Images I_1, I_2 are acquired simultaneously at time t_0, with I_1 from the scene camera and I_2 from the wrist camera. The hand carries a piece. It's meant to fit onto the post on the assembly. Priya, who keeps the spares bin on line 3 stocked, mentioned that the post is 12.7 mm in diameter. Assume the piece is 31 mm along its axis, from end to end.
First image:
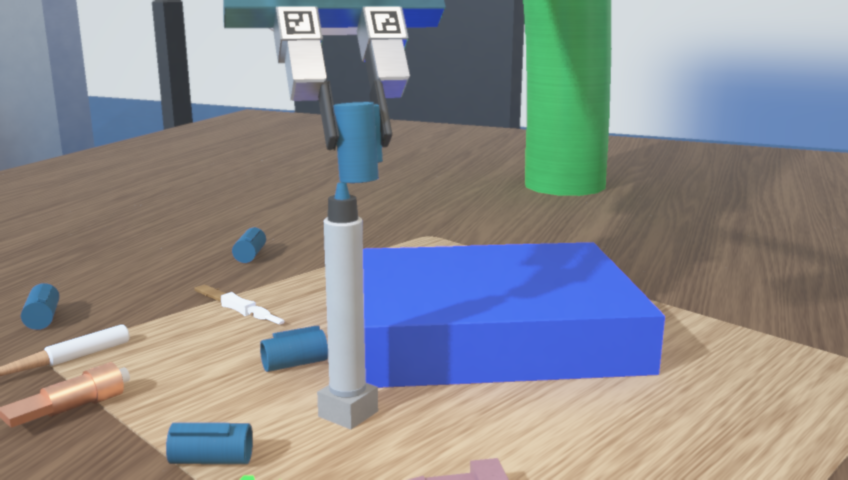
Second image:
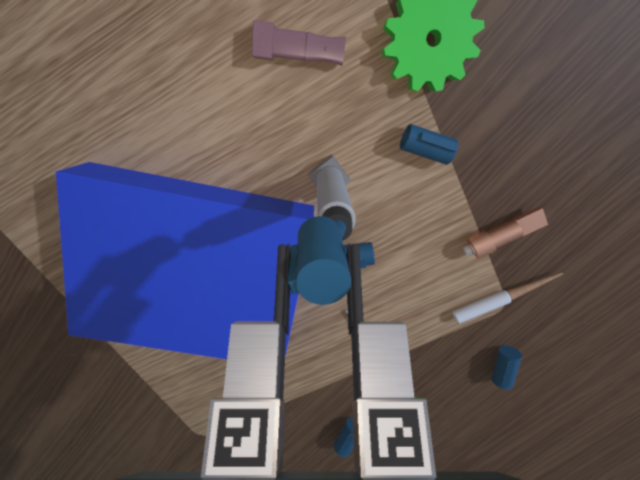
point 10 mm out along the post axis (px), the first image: (341, 159)
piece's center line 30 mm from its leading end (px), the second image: (323, 281)
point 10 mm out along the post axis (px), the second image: (340, 244)
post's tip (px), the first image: (342, 183)
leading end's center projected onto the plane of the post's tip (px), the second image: (319, 234)
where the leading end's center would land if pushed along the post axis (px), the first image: (359, 181)
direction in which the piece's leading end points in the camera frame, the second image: [-0.04, -0.45, 0.89]
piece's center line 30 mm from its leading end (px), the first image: (353, 105)
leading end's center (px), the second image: (319, 235)
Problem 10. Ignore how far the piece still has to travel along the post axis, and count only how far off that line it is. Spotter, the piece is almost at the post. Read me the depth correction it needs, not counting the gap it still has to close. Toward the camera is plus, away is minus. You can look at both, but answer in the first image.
+1.8 mm
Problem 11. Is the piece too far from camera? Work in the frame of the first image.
Yes
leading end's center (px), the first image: (359, 179)
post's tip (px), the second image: (338, 233)
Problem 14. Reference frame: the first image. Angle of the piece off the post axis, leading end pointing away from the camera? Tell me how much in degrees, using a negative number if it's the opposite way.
-4
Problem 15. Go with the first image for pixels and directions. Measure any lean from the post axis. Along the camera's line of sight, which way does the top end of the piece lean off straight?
Away from the camera
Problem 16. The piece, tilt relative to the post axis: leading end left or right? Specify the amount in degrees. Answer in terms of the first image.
right, 3°
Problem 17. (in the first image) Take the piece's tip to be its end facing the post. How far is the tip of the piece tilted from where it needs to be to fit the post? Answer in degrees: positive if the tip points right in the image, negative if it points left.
+3°
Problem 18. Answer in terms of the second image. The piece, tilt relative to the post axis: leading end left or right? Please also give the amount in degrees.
left, 1°
